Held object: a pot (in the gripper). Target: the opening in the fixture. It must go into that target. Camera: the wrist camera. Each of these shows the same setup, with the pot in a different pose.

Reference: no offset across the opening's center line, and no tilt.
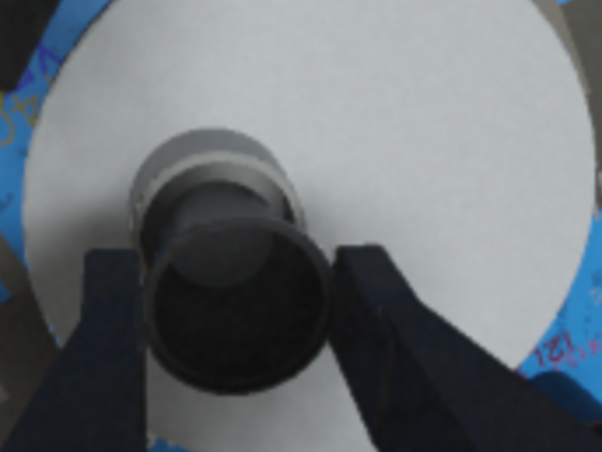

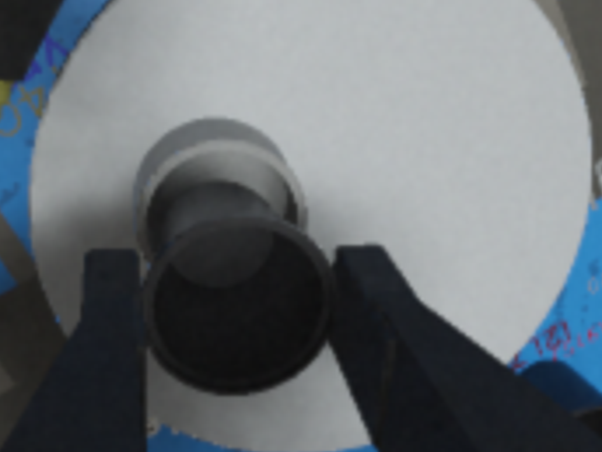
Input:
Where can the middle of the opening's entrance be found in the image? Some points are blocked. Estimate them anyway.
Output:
(222, 223)
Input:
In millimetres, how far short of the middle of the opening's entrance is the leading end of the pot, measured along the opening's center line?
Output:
4.7 mm

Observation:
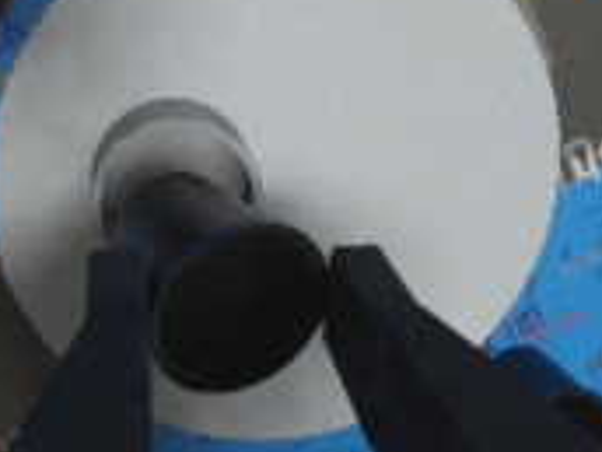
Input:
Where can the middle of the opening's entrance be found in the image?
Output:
(177, 202)
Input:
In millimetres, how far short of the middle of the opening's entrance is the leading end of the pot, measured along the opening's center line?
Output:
8.4 mm

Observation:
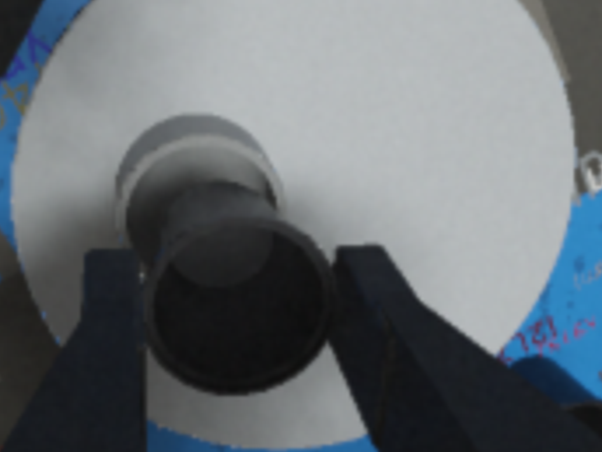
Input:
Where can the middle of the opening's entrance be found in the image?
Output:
(202, 218)
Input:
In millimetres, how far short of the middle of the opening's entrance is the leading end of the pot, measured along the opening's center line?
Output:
7.0 mm

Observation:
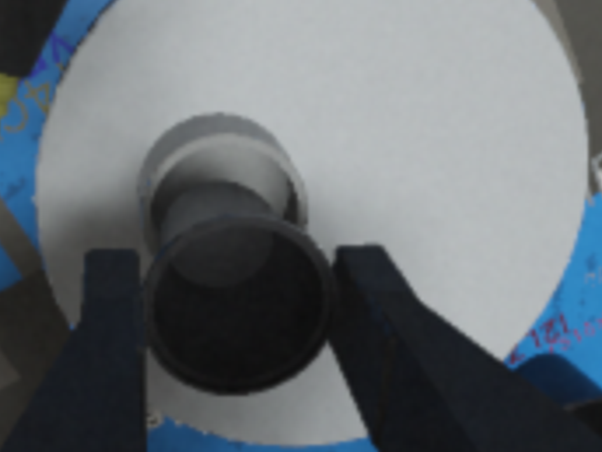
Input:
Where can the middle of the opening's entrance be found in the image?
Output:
(225, 216)
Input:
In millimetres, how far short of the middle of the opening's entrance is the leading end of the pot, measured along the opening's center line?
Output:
8.9 mm
